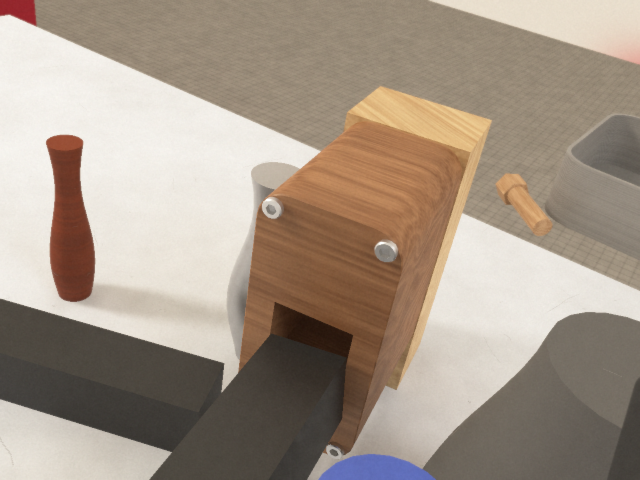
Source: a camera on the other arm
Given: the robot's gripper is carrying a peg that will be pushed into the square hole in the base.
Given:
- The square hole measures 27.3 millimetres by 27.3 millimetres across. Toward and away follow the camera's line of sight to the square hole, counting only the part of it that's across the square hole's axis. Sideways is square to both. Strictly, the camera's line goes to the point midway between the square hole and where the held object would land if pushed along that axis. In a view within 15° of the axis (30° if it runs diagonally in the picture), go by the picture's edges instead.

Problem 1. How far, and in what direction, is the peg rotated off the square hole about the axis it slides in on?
7.5 degrees counterclockwise
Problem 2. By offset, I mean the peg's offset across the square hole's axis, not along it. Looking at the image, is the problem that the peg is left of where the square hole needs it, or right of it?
It's right of it.
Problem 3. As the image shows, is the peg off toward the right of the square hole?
Yes
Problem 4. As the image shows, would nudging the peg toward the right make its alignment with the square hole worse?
Yes
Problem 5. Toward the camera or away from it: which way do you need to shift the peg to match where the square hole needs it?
Toward
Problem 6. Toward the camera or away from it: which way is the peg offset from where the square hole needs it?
Away
